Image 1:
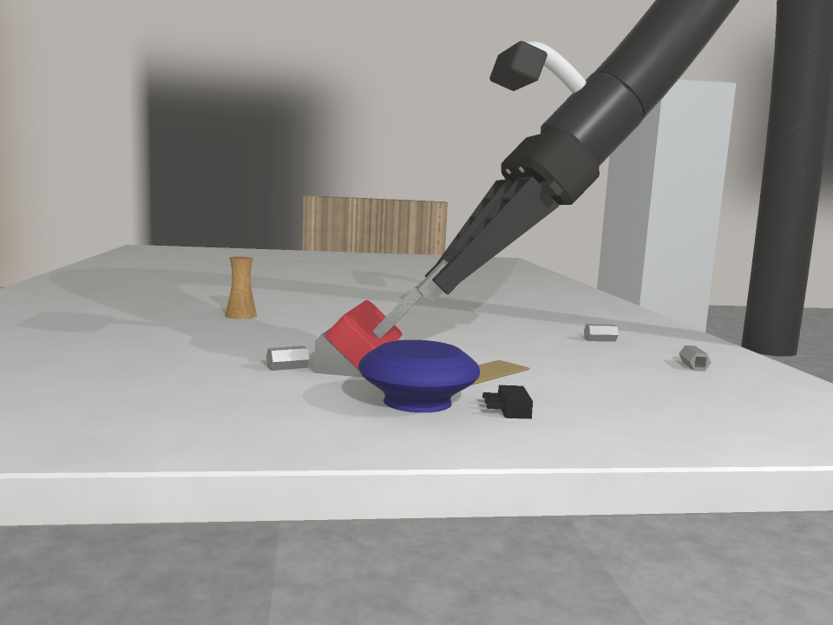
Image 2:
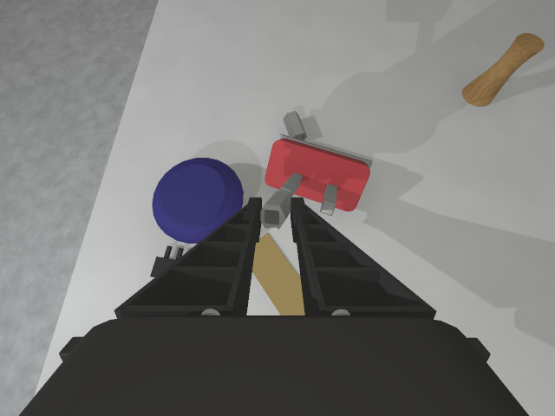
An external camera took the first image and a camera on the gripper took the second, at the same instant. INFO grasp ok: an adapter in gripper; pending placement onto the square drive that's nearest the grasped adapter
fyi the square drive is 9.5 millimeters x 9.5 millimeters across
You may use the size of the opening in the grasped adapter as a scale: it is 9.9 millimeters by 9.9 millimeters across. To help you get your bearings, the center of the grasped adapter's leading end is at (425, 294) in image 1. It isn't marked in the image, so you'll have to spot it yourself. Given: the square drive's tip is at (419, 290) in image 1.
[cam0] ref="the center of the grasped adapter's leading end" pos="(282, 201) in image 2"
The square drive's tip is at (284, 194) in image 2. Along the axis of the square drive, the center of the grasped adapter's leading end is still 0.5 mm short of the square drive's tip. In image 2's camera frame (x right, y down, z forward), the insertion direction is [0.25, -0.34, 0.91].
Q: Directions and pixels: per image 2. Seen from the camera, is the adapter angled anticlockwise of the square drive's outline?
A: Yes
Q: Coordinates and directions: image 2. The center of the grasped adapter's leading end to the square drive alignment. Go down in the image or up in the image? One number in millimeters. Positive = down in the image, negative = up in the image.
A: -6
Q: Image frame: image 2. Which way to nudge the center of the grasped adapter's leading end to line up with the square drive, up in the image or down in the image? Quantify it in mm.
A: 6 mm up
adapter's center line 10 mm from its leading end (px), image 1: (433, 285)
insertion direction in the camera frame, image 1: [-0.68, 0.70, 0.24]
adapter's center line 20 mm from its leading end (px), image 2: (276, 211)
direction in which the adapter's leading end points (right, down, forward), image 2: [0.25, -0.34, 0.91]
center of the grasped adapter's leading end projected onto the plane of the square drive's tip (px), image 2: (282, 201)
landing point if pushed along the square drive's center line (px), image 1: (424, 294)
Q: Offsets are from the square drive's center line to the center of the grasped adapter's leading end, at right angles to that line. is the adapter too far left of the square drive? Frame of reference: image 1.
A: no
